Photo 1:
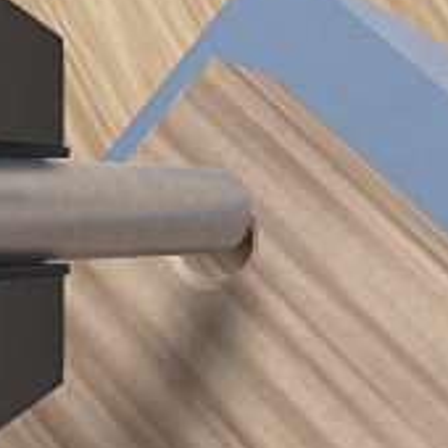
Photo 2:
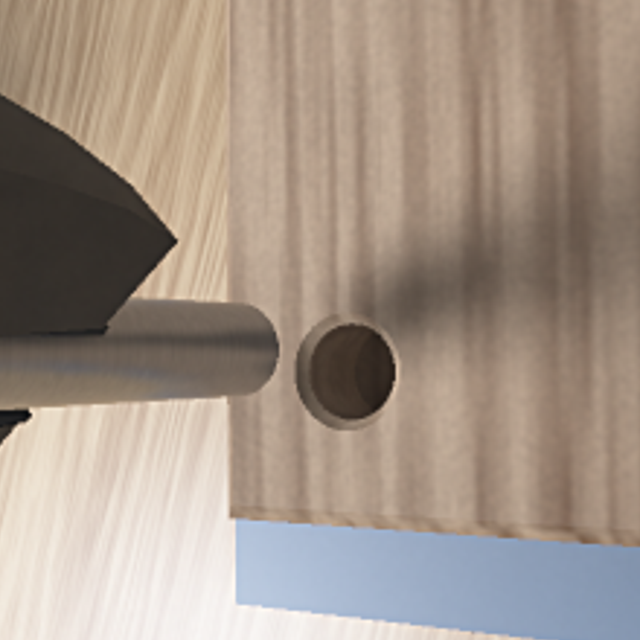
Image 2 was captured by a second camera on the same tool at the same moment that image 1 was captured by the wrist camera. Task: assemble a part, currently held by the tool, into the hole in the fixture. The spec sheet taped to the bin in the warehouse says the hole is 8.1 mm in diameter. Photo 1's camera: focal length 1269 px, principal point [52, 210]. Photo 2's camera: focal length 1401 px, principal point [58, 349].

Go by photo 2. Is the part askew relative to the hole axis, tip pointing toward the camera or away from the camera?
away
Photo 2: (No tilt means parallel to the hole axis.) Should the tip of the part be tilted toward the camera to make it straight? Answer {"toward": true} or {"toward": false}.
{"toward": true}
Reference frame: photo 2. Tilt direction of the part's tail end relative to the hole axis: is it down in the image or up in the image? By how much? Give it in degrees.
down, 1 deg
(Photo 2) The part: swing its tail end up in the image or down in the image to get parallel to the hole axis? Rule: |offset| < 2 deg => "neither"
neither
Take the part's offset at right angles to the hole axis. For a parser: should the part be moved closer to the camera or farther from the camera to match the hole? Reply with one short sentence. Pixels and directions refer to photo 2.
It should be moved closer to the camera.
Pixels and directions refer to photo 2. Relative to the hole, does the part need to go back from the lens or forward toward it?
Forward toward the lens, 5 mm.
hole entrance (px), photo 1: [210, 239]
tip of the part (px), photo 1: [213, 210]
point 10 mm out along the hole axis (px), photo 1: [163, 236]
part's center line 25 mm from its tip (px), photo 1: [45, 210]
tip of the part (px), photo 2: [236, 349]
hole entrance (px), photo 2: [346, 371]
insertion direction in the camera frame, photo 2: [0.65, 0.02, 0.76]
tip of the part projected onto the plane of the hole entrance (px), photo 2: [296, 351]
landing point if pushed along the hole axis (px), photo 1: [254, 215]
